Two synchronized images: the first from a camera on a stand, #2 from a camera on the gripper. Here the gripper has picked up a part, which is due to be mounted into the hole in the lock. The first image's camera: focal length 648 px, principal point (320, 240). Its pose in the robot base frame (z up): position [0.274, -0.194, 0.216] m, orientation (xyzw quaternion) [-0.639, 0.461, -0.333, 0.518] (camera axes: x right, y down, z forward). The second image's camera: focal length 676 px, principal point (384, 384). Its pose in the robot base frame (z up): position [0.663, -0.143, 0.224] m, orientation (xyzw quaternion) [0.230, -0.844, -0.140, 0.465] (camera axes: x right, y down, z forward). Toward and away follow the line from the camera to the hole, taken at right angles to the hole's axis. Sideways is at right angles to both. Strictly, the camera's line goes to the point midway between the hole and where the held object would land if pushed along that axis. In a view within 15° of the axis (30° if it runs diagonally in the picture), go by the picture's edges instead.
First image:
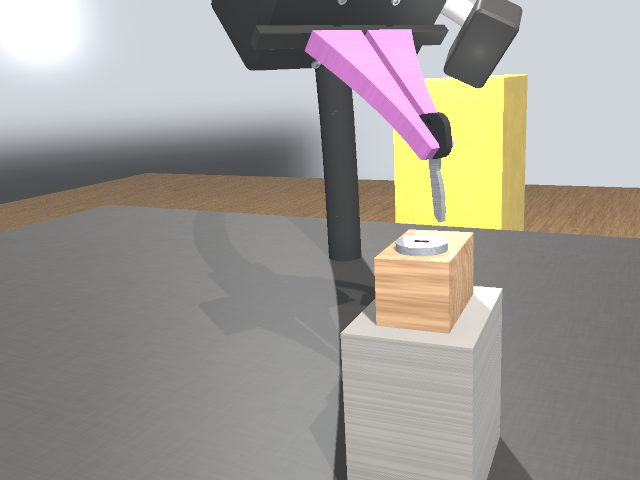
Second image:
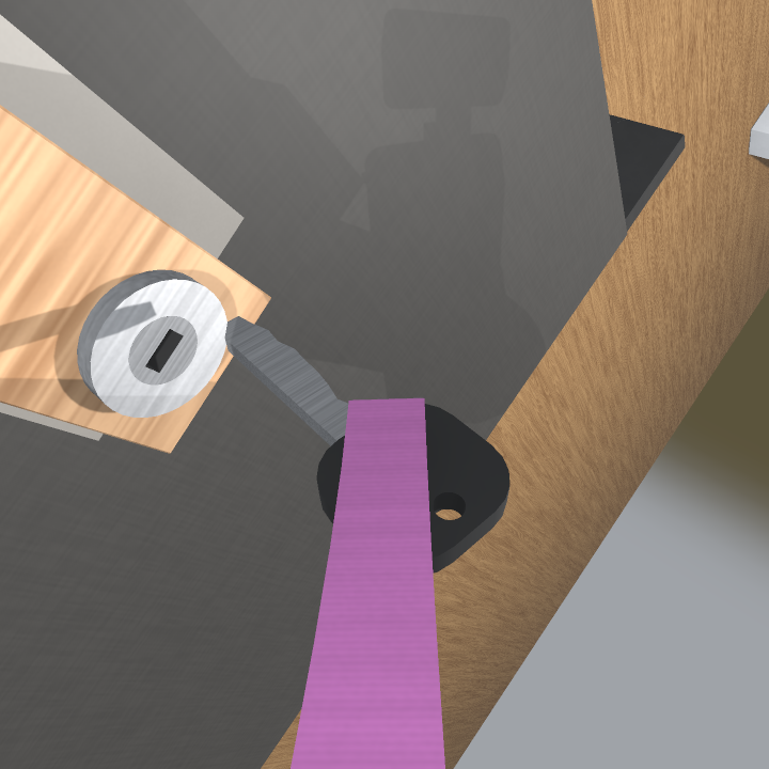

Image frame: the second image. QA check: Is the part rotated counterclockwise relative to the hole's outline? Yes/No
No
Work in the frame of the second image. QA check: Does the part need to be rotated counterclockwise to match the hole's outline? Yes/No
Yes
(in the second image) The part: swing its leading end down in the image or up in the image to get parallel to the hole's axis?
down
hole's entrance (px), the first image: (421, 241)
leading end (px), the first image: (441, 221)
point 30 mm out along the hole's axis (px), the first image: (420, 181)
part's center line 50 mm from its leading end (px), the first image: (431, 118)
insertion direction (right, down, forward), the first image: [0.05, 0.97, 0.24]
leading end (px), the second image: (234, 325)
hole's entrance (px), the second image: (164, 351)
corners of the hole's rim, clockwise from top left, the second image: (169, 328), (183, 335), (159, 372), (144, 366)
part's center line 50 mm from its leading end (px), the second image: (458, 523)
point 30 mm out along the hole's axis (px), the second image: (276, 438)
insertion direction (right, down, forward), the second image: [-0.72, -0.45, 0.53]
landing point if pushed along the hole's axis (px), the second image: (197, 300)
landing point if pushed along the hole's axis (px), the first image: (441, 242)
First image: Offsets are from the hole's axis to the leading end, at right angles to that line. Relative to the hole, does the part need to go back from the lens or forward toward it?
Back from the lens, 2.4 mm.
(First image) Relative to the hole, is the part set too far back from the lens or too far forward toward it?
Too far forward toward the lens, 2.4 mm.
